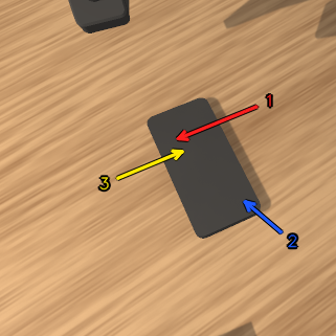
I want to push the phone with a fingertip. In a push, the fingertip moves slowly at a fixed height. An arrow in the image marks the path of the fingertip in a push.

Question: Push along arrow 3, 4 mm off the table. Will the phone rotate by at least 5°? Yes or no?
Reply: Yes
